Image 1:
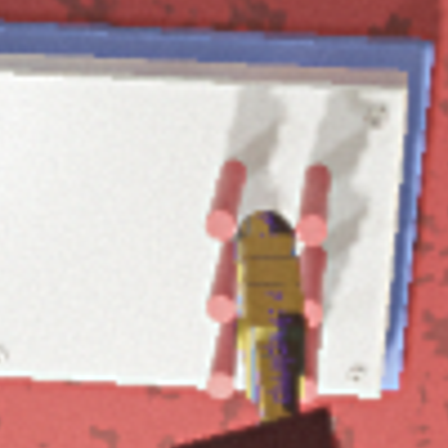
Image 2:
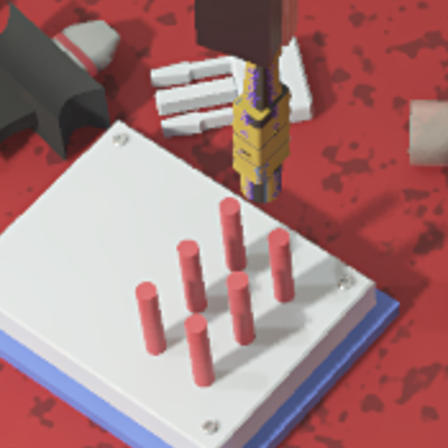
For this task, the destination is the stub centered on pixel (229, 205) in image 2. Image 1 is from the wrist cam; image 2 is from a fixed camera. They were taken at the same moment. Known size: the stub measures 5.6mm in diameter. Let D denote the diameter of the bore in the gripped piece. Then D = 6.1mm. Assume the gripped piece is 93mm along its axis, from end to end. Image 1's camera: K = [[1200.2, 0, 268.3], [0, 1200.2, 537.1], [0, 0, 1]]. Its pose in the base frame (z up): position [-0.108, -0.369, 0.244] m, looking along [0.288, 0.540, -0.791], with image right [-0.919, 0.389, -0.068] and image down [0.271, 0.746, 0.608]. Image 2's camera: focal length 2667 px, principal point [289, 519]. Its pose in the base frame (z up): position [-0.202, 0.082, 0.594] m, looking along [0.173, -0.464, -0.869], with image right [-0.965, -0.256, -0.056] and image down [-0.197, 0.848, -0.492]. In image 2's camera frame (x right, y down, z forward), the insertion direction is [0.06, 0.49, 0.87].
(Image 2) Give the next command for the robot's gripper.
Tilt the gripped piece's back end 3 degrees left and 6 degrees away from the camera, pivoting on its leading end. Move the gripped piece 8.7 mm left and 3.9 mm away from the camera. Then slide it straight on.
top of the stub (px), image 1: [219, 226]
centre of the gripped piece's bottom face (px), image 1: [265, 238]
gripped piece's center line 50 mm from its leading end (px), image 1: [279, 400]
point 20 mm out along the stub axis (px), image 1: [207, 275]
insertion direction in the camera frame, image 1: [0.07, -0.61, 0.79]
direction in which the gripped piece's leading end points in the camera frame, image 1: [-0.04, -0.63, 0.77]
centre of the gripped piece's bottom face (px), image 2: [261, 186]
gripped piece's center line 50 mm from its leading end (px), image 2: [261, 73]
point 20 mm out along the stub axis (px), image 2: [223, 158]
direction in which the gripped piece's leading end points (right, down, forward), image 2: [-0.01, 0.41, 0.91]
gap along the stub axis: 11.8 mm
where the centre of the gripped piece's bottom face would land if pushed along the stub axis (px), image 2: [264, 214]
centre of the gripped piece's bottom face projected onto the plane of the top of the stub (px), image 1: [270, 210]

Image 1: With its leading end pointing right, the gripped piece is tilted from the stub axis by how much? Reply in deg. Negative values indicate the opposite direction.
-6

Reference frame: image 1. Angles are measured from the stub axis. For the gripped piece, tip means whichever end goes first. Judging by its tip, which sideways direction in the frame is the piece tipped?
Left
